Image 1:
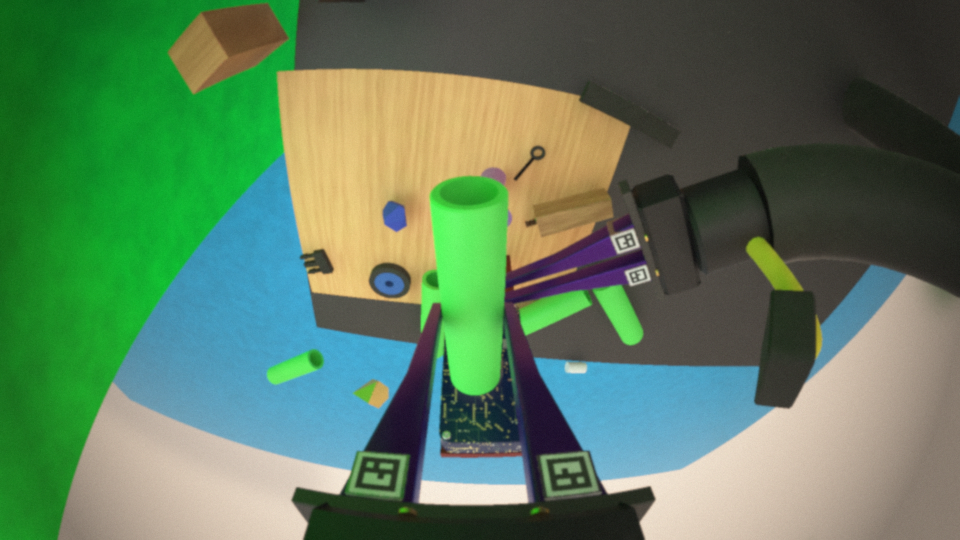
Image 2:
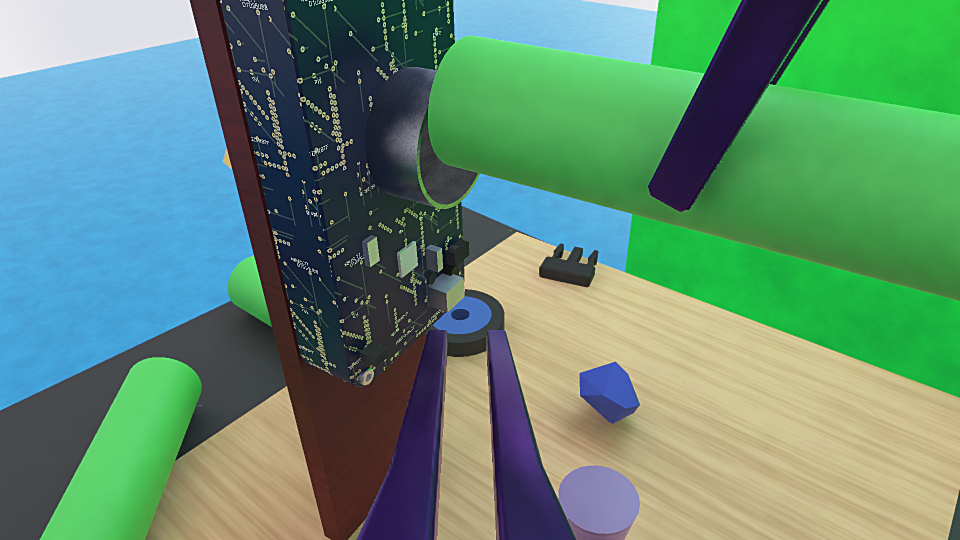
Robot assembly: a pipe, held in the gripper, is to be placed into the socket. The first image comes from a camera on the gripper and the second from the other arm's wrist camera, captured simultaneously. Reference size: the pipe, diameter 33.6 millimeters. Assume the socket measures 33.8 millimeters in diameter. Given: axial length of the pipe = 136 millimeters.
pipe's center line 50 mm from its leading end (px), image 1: (473, 326)
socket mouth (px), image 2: (456, 143)
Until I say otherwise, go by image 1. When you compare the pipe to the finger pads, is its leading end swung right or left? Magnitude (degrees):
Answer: right, 1°
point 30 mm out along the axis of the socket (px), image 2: (556, 166)
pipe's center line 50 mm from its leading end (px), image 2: (647, 142)
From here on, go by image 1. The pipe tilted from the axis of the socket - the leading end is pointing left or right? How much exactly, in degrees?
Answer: right, 1°
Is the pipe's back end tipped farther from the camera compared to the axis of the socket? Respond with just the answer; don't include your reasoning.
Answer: yes
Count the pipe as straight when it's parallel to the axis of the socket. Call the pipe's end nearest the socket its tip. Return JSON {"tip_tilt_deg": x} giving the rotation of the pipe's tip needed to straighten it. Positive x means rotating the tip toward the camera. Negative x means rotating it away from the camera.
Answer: {"tip_tilt_deg": -2}
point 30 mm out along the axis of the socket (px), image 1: (478, 336)
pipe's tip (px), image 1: (475, 374)
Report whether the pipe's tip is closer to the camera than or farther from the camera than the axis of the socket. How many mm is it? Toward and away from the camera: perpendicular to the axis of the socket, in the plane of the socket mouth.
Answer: closer, 11.2 mm
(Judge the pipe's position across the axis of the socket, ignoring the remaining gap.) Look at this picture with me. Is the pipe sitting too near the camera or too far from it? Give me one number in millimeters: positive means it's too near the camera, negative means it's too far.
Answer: +11.2 mm
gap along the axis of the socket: 1.7 mm
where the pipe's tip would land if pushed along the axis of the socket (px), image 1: (475, 375)
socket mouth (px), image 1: (477, 361)
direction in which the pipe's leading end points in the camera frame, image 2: [-0.86, -0.29, 0.42]
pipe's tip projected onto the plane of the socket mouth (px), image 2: (458, 101)
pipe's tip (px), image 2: (463, 102)
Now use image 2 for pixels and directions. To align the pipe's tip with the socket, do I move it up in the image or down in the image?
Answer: down
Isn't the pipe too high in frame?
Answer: Yes
